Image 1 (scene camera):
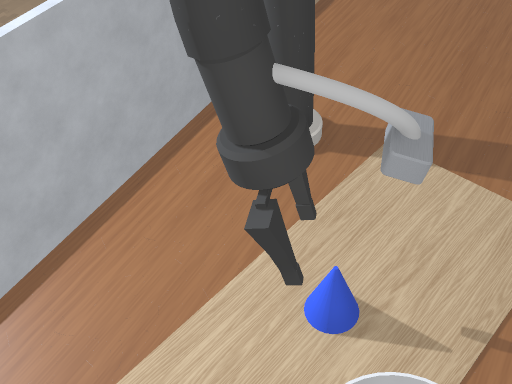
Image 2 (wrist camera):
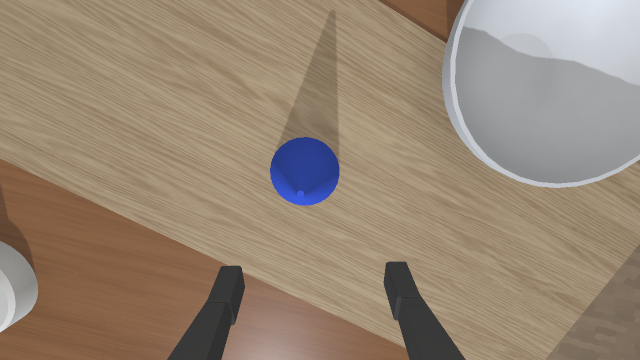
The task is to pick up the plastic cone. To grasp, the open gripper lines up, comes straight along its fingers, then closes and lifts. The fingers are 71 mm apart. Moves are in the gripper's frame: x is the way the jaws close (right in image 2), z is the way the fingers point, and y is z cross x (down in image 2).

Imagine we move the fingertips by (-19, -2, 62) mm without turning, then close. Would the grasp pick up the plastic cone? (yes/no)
no

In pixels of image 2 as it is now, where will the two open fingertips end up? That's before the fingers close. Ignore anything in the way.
(235, 208) and (336, 205)
